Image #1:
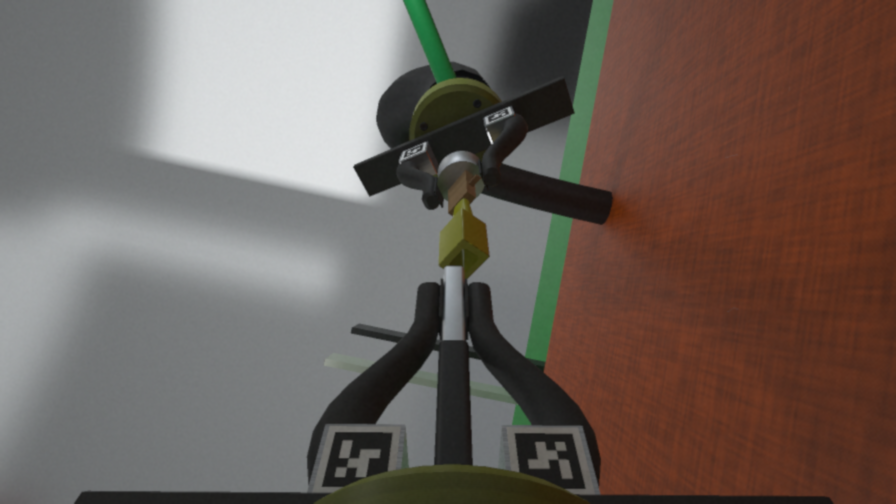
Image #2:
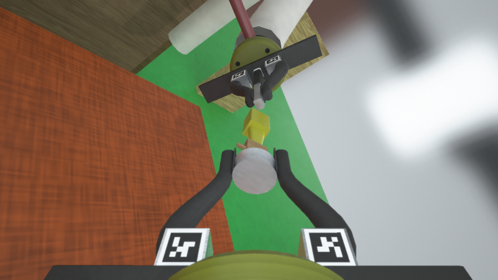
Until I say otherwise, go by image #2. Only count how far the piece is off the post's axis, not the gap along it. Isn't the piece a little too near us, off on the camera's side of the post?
No
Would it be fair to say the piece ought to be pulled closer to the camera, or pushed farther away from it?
pulled
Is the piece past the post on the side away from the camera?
Yes
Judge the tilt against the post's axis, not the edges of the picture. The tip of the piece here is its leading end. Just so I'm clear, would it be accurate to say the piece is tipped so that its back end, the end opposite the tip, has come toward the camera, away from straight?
Yes
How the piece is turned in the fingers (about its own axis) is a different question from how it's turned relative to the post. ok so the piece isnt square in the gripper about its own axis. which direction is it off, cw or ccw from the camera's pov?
cw
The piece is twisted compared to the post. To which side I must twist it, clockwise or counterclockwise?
Clockwise
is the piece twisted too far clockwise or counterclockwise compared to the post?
counterclockwise
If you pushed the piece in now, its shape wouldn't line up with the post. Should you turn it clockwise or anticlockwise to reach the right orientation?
Turn it clockwise.
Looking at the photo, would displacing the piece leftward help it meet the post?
No
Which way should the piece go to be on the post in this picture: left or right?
right
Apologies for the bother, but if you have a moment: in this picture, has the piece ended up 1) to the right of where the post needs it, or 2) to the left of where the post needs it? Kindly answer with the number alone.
2
